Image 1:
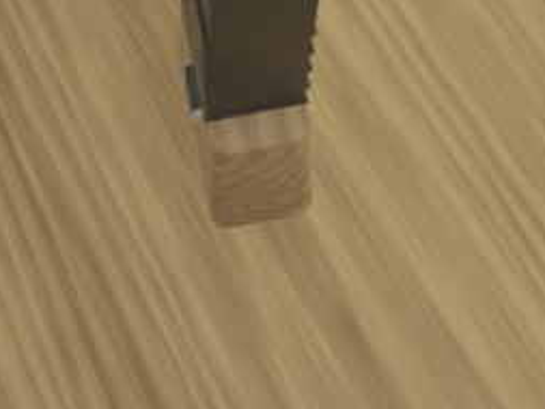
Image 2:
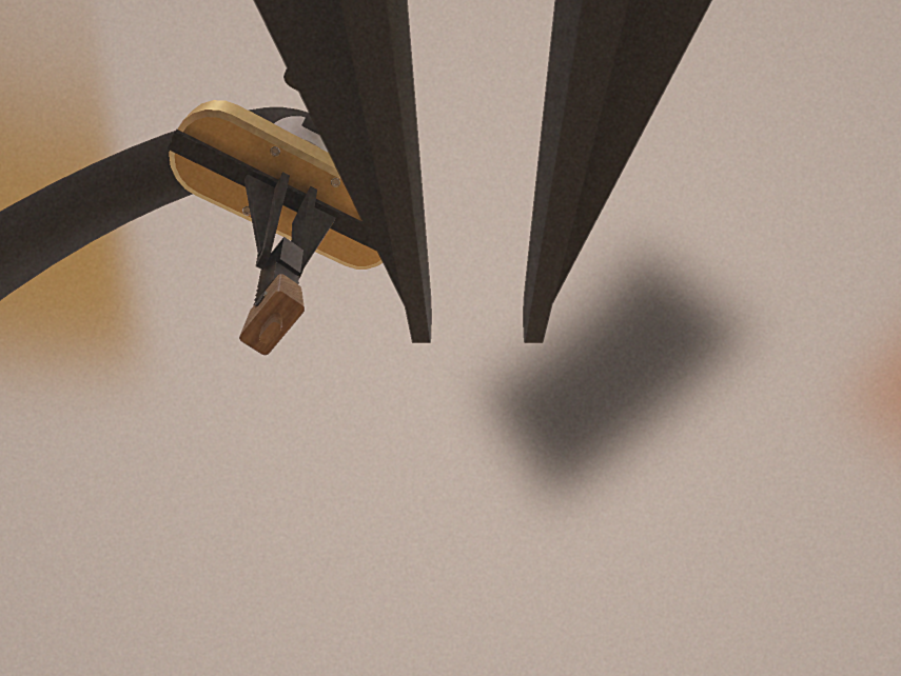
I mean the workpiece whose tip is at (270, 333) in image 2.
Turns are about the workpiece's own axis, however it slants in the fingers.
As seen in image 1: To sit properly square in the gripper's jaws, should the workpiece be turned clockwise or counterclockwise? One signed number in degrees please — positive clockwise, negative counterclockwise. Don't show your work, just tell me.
11.3
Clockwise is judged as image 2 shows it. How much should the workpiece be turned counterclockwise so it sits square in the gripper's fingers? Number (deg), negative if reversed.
11.3
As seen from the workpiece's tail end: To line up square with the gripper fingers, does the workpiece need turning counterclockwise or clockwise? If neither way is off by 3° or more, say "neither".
Clockwise
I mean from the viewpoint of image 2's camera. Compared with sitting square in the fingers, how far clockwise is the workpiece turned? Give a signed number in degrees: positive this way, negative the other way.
11.3
